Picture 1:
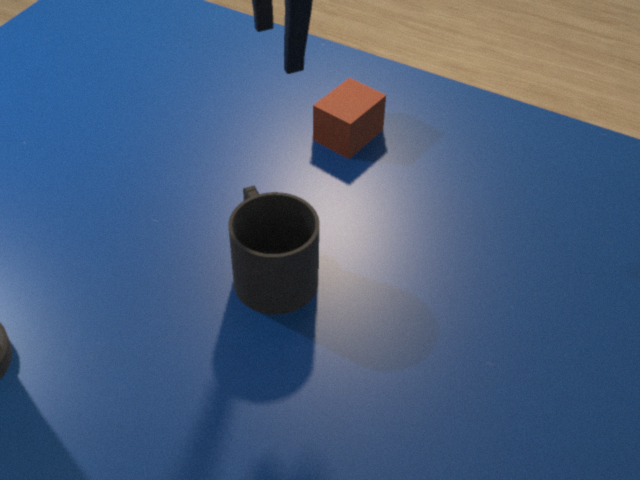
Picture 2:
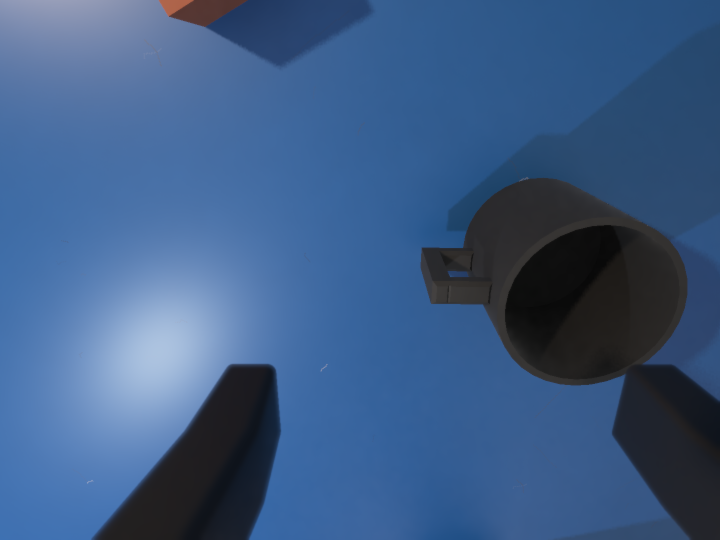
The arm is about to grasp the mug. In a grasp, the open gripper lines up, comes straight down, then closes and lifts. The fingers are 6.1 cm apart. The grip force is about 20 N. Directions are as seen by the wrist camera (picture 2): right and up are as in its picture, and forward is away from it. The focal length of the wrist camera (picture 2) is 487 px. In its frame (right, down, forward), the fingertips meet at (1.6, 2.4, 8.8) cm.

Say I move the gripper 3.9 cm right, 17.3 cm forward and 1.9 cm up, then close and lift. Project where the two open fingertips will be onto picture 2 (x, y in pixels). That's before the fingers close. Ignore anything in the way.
(405, 279) and (520, 279)

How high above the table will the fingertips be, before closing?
3.7 cm

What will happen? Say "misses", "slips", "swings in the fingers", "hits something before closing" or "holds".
holds
